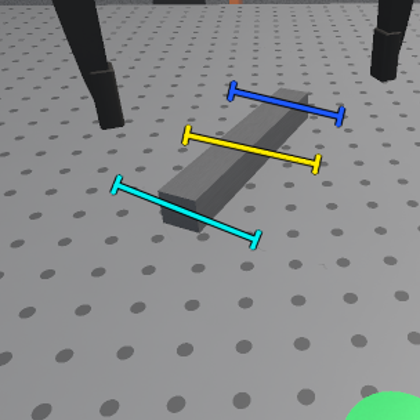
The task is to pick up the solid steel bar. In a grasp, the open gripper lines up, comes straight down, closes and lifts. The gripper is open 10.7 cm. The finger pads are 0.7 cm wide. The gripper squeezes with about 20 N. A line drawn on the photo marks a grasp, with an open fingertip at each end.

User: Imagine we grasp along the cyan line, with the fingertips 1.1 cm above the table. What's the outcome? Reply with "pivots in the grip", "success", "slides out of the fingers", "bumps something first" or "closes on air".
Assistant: pivots in the grip
